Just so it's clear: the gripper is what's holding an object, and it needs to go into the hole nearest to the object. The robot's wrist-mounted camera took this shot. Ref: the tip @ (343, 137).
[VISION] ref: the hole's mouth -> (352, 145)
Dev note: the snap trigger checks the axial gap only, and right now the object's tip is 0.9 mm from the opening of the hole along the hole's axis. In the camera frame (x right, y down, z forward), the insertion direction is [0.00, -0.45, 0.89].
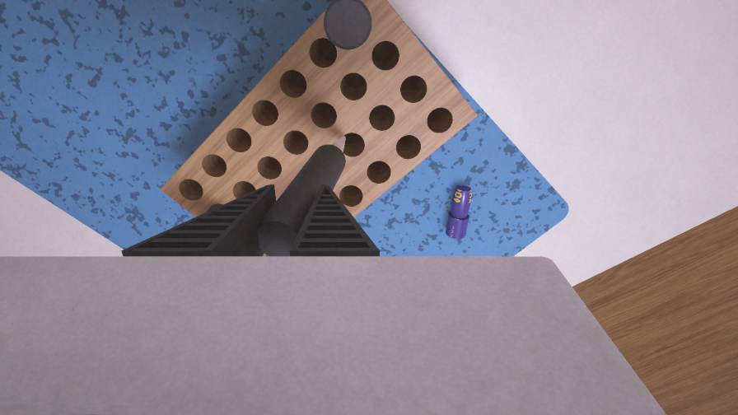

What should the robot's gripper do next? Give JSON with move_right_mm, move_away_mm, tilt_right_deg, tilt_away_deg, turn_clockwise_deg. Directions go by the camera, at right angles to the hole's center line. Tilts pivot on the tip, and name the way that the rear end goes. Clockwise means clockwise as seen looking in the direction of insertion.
{"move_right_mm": 5.5, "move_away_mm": 3.5, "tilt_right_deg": 7, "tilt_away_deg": -1, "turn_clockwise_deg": 0}
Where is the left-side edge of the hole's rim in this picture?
(339, 142)
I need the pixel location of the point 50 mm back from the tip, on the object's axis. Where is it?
(324, 168)
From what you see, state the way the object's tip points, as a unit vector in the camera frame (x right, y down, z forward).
[0.12, -0.45, 0.89]
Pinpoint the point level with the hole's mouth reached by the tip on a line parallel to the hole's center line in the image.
(343, 137)
